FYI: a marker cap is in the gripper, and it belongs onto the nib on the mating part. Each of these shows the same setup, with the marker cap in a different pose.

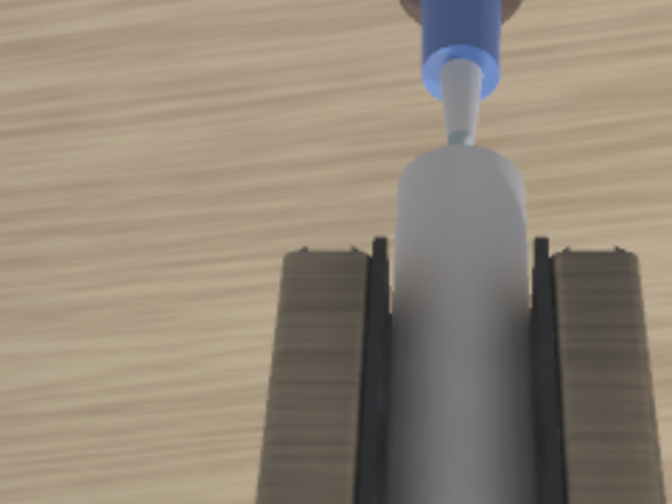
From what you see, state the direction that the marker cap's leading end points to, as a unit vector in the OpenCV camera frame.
[0.00, -0.71, 0.70]

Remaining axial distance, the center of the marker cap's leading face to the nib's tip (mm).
6.5 mm

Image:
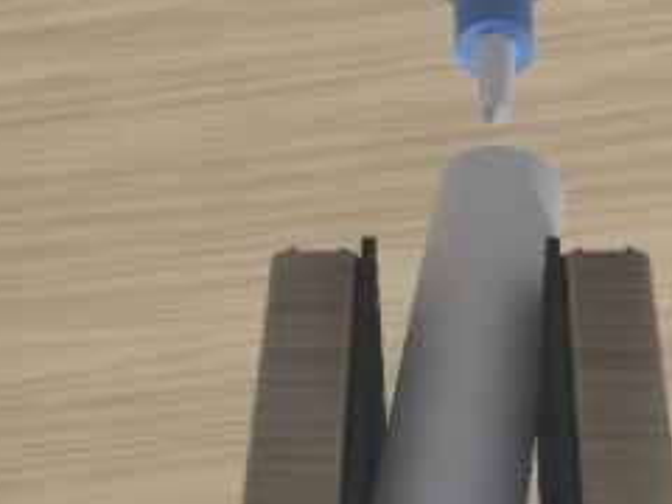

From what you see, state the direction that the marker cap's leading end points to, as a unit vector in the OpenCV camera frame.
[0.13, -0.70, 0.70]

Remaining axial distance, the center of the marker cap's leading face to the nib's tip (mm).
7.5 mm

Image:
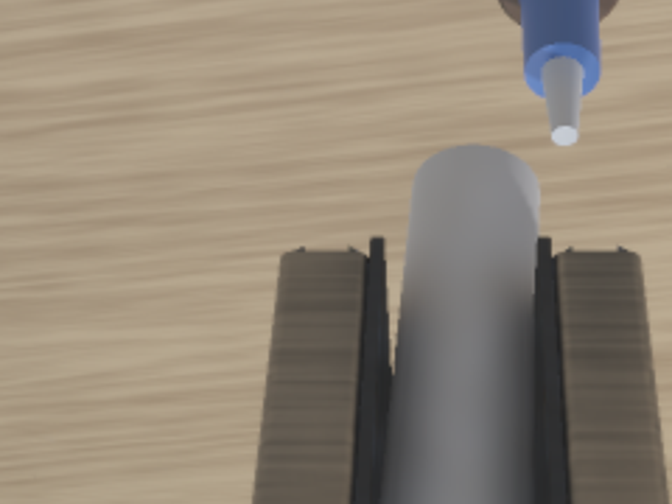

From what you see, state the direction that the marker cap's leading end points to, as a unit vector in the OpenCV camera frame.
[0.05, -0.71, 0.70]

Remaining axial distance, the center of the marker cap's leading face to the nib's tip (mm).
9.4 mm

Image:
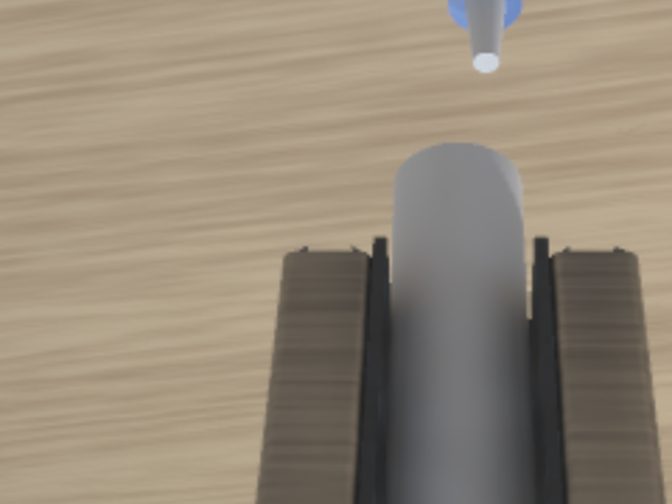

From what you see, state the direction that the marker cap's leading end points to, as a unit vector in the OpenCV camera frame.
[-0.01, -0.74, 0.67]

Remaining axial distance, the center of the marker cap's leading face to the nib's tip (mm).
16.9 mm

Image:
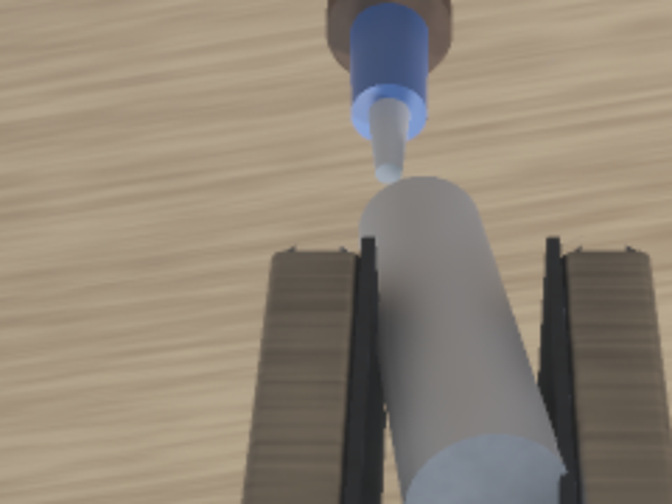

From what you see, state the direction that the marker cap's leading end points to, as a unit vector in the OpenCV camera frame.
[-0.14, -0.44, 0.89]

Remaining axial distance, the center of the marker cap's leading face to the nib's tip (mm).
7.1 mm

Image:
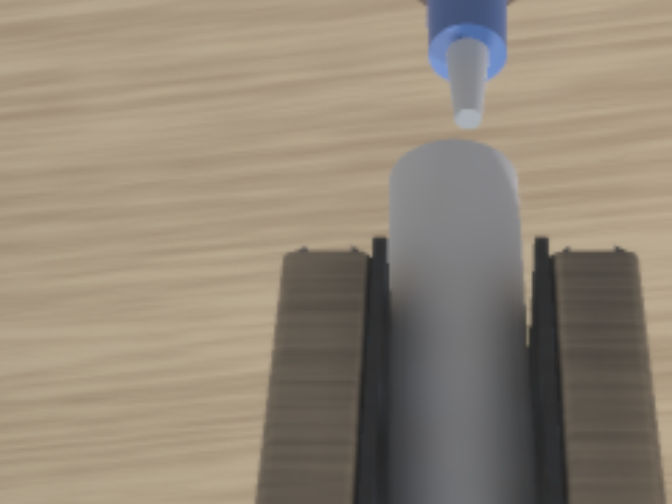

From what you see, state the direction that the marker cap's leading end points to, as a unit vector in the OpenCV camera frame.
[-0.03, -0.77, 0.63]

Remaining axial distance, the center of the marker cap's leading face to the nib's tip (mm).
7.4 mm

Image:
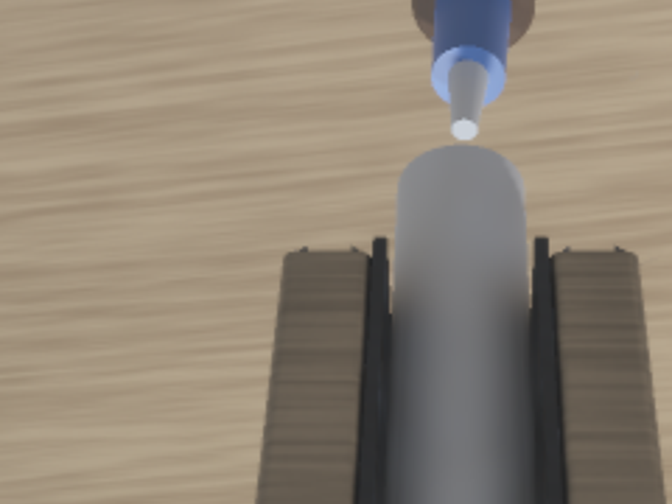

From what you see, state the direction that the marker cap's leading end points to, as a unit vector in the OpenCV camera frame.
[0.00, -0.71, 0.70]

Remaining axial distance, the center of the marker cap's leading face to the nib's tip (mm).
12.5 mm

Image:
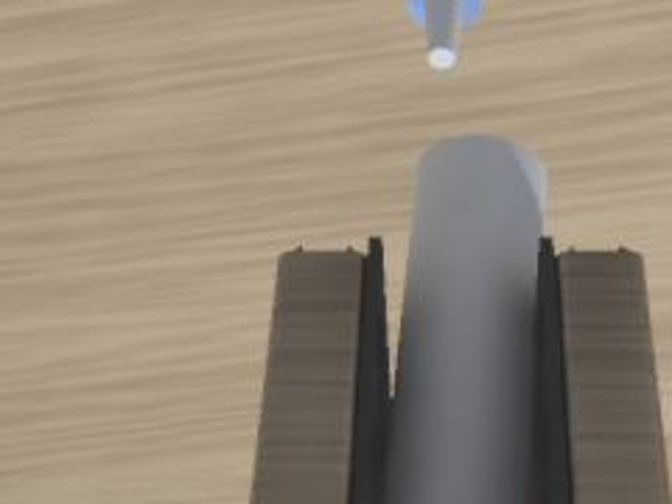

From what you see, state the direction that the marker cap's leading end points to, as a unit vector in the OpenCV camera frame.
[0.07, -0.83, 0.55]

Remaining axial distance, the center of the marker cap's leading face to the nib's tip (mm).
16.4 mm
